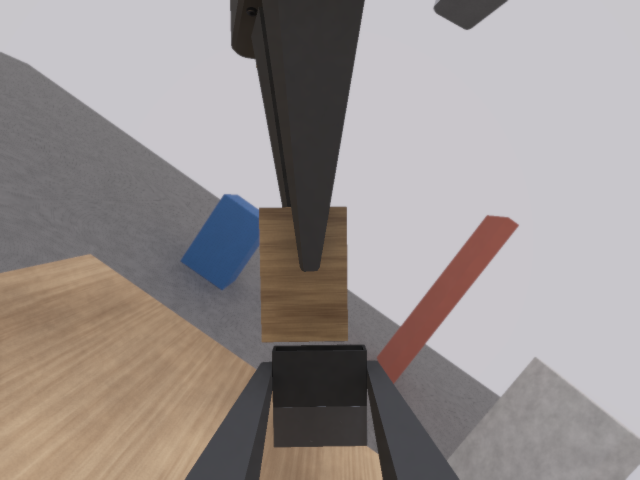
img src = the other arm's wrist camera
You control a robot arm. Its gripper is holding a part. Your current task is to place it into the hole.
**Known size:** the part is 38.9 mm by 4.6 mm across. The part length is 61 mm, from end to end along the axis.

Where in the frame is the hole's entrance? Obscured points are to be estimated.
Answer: (319, 348)
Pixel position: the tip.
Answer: (305, 340)
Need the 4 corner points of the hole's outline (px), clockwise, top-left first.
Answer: (276, 346), (361, 345), (363, 349), (275, 351)
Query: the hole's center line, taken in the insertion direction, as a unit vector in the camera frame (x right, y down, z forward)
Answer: [0.01, 1.00, 0.05]
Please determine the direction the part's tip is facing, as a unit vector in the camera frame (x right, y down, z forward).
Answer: [0.01, 1.00, 0.05]
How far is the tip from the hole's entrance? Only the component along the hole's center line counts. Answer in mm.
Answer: 3.9 mm
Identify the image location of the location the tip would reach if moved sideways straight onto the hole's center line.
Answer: (319, 339)
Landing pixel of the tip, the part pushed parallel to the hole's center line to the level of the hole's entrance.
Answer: (305, 348)
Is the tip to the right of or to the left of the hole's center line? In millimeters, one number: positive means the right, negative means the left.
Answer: -6.5
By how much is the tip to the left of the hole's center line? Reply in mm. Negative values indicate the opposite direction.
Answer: 6.5
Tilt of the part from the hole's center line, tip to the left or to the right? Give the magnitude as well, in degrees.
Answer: 0 degrees
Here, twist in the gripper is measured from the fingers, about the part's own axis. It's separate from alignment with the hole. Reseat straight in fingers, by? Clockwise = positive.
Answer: -18°
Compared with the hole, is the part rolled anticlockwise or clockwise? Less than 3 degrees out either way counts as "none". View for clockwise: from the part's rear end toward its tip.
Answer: none
